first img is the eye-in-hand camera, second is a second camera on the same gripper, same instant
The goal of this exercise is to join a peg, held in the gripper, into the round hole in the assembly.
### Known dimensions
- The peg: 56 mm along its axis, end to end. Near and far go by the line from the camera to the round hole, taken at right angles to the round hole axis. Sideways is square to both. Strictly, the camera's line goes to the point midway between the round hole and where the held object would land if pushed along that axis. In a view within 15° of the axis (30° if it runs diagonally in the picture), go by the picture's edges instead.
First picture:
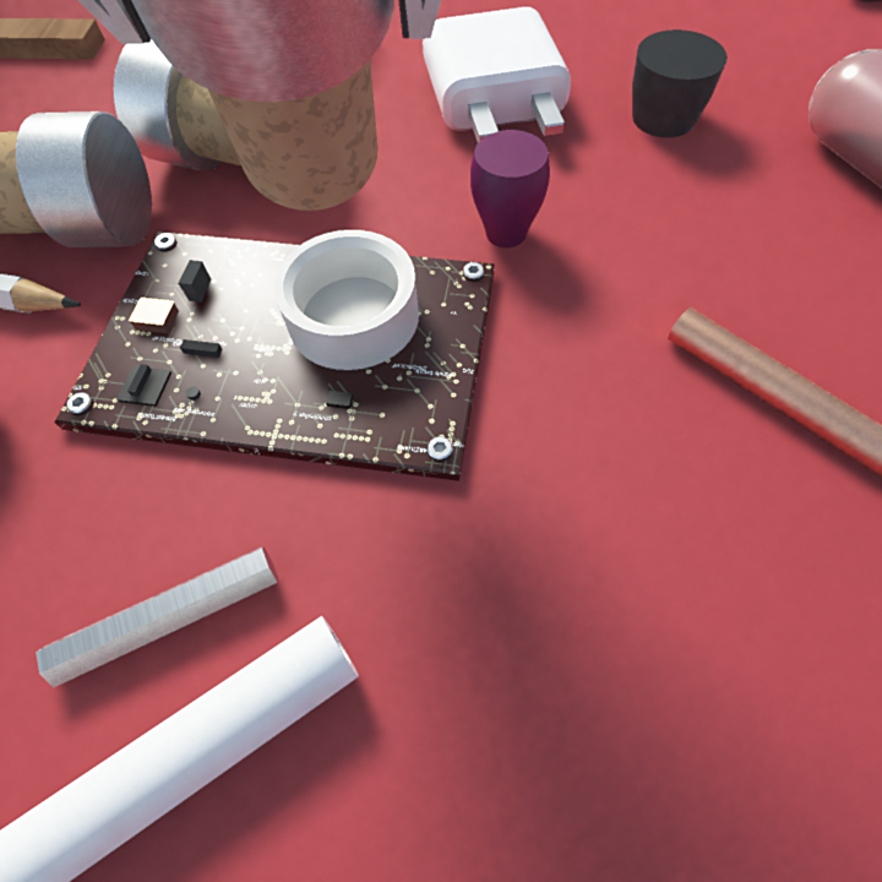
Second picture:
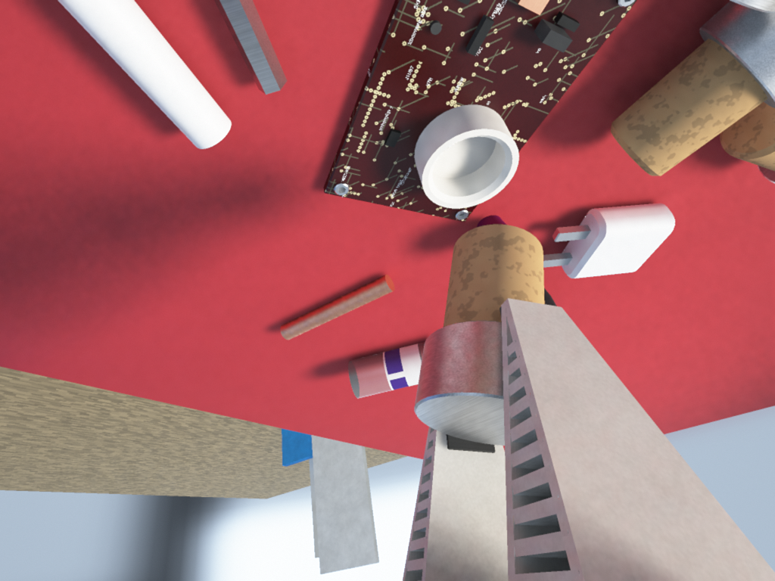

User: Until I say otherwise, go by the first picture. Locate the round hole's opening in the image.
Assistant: [344, 279]

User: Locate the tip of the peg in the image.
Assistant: [310, 153]

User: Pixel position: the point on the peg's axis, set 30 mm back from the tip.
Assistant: [279, 32]

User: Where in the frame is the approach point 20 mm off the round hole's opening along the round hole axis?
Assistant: [328, 217]

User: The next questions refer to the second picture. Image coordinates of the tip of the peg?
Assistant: [497, 249]

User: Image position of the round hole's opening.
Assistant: [470, 172]

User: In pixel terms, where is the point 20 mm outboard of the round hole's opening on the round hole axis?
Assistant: [486, 210]

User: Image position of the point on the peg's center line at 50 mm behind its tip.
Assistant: [488, 400]

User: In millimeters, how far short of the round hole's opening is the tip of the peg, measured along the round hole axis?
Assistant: 37.6 mm

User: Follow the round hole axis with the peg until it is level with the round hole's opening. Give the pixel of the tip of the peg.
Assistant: [465, 172]

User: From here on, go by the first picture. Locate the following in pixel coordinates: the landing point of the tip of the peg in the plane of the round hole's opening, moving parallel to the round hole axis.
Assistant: [343, 285]

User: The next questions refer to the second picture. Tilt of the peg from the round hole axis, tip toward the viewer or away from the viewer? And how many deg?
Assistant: Away, 9 degrees

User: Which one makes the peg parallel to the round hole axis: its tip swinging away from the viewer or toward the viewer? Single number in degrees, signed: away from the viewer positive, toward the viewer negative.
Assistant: -9

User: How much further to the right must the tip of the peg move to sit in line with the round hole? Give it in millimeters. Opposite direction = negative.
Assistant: 1.5

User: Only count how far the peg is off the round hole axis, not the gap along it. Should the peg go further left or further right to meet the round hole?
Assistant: right

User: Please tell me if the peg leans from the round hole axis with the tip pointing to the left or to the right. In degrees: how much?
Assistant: Right, 18 degrees

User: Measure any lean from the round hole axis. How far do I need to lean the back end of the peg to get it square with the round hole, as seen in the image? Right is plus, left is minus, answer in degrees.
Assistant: 18°

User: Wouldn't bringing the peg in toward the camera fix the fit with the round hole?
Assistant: No
